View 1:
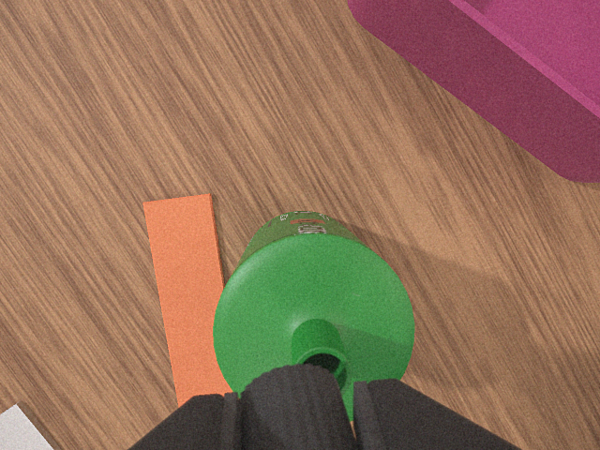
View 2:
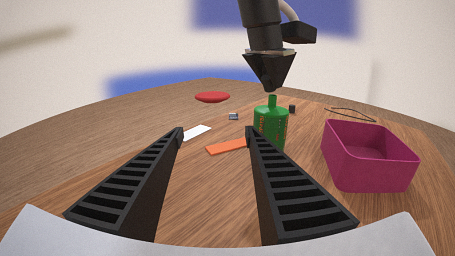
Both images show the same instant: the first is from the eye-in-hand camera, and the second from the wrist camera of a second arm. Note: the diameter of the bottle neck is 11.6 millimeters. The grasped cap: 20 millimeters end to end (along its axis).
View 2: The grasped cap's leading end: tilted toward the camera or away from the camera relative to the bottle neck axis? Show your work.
If it were straight, the grasped cap would be seen about 80° from end-on
It's seen about 57° from end-on
Its tail end leans 80 - 57 = 23° toward the camera, so its leading end points away from the camera
Answer: Away

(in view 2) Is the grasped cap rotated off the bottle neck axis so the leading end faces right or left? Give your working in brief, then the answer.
Leading end at [270, 88]
10 mm back along its center line: [268, 82]
If it were straight, that would be at [271, 81]
The difference has a component of 2.0 px left
At about 0.73 px/mm, that's 2.0 / 0.73 = 2.7 mm
Its tail end leans asin(2.7 / 10) = 16° that way, so its leading end points right
Answer: Right

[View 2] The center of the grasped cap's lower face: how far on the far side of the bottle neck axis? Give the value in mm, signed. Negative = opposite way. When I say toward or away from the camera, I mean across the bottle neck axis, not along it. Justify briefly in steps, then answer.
View 2: leading end at [270, 88], bottle neck at [272, 95]
View 1: leading end at [288, 397], bottle neck at [322, 376]
Let g be the gap along the axis, d the offset away from view 2's camera, and s the offset to the right in view 2
s ≈ -3.7 mm
In view 2 it looks 8.4 mm out along the axis: 0.98 g + 0.21 d = 8.4
In view 1 it looks 2.3 mm out along the axis: 0.46 g - 0.63 d - 0.63 s = 2.3
Solving: g = 7.4 mm, d = 5.5 mm
Answer: +5.5
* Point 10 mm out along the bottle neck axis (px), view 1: [327, 404]
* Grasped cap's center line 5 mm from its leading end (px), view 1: [294, 424]
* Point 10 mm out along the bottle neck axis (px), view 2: [273, 87]
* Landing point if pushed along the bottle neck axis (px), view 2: [270, 94]
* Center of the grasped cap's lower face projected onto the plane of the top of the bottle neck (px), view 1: [288, 376]

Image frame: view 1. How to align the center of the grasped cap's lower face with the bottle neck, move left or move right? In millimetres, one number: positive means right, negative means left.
+6.5

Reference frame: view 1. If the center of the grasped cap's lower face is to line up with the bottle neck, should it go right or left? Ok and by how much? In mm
Right, 6.5 mm
